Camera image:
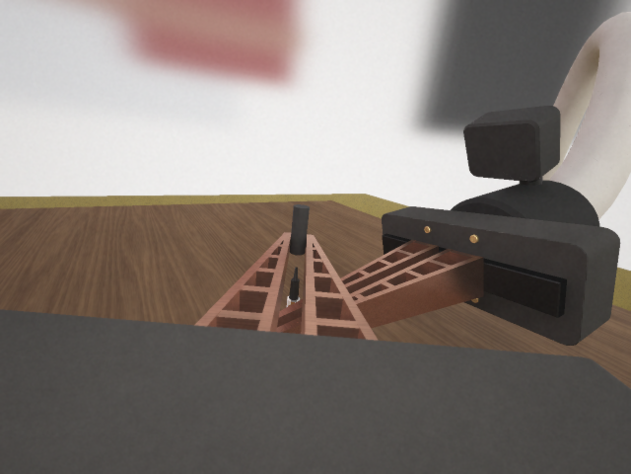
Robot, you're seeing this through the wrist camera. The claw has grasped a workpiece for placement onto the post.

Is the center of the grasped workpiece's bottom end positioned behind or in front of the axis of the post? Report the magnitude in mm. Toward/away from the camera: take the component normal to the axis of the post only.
0.1 mm in front
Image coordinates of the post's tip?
(296, 267)
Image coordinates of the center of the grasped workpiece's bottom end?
(297, 252)
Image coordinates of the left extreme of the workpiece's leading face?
(289, 251)
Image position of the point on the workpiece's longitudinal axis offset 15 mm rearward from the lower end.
(299, 229)
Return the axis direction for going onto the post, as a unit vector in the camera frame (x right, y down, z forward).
[-0.10, 0.95, 0.31]
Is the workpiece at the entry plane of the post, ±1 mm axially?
No
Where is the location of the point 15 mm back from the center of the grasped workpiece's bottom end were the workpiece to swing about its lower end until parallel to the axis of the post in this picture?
(299, 229)
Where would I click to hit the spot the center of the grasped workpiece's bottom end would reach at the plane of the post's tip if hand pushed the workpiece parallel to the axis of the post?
(295, 267)
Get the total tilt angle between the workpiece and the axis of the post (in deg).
0
